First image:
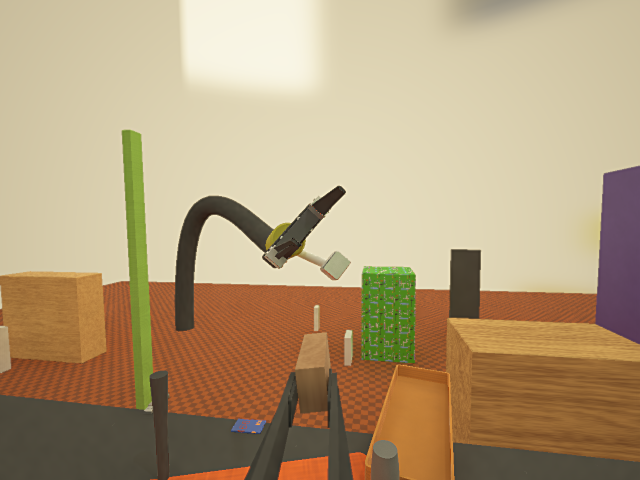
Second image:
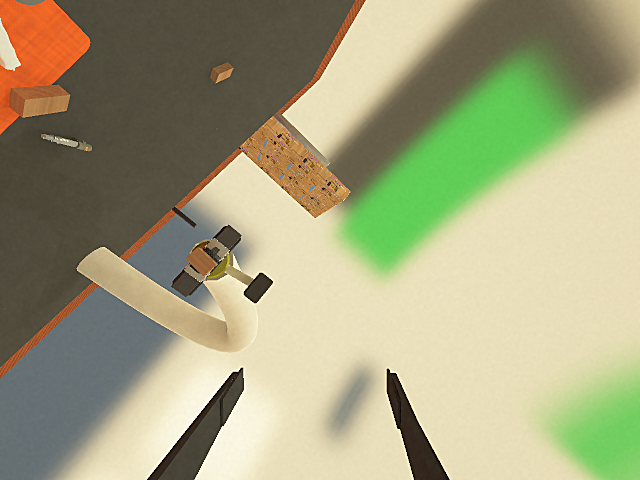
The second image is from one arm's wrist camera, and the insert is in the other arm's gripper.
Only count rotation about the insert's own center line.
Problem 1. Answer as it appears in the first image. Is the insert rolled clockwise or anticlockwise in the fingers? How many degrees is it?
6° anticlockwise
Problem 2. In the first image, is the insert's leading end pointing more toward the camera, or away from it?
away
